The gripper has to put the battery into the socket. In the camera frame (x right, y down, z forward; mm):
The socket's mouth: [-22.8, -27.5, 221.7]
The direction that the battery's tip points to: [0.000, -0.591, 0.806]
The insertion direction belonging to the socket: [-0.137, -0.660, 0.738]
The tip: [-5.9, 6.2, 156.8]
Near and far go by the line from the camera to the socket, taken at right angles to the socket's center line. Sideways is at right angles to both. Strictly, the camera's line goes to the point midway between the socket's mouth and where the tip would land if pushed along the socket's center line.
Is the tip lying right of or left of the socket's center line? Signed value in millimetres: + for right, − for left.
7.9

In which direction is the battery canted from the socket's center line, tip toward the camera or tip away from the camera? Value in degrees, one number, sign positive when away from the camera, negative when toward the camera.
6.0

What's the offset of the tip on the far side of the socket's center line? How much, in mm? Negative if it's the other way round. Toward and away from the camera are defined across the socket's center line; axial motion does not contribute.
-17.8

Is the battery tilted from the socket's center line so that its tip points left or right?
right
